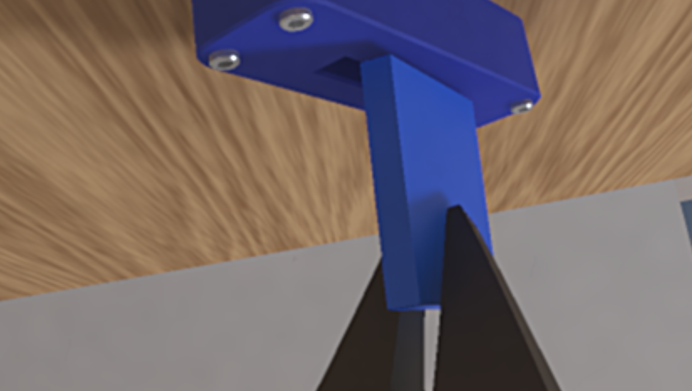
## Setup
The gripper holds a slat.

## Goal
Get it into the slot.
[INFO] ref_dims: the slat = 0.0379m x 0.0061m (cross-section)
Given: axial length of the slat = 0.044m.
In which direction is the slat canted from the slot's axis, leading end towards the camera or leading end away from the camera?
towards

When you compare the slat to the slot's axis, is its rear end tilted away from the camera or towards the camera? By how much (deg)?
away, 3°

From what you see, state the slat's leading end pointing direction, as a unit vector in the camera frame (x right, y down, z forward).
[-0.13, -0.97, 0.18]

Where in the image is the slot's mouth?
(393, 86)

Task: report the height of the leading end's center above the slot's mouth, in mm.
2.2 mm

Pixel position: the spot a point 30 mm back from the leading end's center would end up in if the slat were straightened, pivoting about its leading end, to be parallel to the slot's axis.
(451, 231)

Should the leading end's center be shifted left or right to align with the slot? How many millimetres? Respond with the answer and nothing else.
left, 5.6 mm

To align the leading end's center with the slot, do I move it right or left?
left

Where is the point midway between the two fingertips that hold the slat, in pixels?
(436, 223)

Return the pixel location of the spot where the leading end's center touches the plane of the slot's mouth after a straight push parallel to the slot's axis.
(419, 72)

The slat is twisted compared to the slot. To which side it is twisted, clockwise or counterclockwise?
Clockwise

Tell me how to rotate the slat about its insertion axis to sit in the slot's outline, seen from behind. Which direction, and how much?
Counterclockwise, 9 degrees

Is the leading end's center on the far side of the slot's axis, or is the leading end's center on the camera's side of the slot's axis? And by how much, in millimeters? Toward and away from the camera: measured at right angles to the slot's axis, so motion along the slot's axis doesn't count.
camera's side, 4.3 mm

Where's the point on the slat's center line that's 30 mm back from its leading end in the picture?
(440, 235)

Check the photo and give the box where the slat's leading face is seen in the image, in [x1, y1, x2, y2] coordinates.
[360, 53, 472, 107]
